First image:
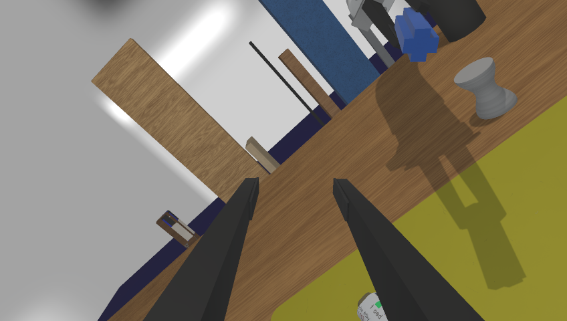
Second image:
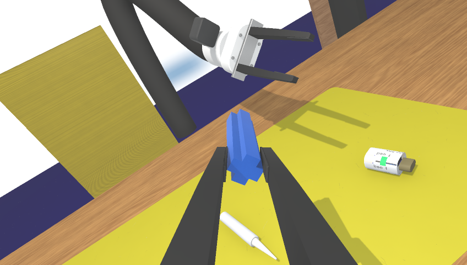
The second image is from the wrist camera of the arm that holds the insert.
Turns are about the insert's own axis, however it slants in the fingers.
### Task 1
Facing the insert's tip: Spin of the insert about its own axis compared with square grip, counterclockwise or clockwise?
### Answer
counterclockwise
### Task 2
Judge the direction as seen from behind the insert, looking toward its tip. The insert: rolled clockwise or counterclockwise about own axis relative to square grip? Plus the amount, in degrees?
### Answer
clockwise, 25 degrees
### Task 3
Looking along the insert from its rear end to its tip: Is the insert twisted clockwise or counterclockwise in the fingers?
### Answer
clockwise
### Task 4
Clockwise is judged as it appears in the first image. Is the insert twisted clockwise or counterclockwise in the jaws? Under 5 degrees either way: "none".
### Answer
counterclockwise
